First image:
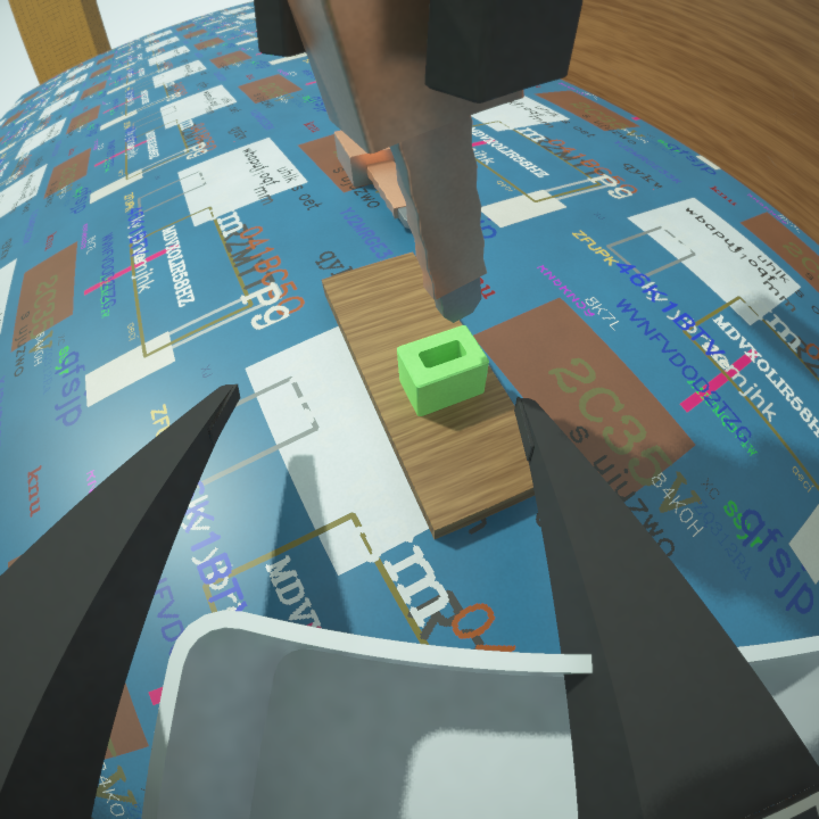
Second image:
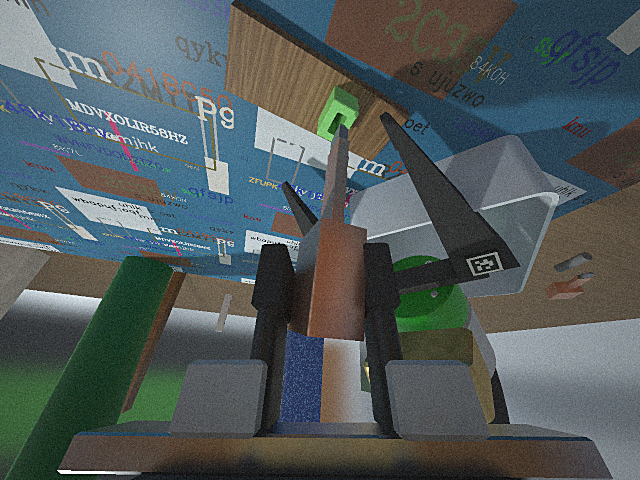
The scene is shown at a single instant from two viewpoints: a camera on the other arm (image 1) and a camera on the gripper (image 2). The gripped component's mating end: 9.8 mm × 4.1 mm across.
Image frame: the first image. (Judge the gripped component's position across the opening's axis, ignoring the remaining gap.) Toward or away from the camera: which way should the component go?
Toward the camera
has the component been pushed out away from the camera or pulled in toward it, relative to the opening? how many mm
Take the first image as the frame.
pushed out away from the camera, 2.8 mm
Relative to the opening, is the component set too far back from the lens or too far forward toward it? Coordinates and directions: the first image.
Too far back from the lens, 2.8 mm.
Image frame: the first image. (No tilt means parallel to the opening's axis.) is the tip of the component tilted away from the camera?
yes
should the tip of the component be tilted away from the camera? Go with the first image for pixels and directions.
no
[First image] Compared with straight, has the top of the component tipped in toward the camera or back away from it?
It has tipped 6 degrees in toward the camera.
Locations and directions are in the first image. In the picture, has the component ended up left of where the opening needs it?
No
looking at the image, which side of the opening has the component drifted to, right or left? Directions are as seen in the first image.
right
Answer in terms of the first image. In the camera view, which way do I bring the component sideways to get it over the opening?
To the left
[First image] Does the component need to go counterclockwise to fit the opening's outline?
No
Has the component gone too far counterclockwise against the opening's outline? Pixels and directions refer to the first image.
Yes
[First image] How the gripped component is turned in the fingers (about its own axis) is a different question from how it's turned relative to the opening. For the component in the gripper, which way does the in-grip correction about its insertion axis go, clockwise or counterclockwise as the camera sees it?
counterclockwise
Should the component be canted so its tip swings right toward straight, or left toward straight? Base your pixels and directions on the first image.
Left
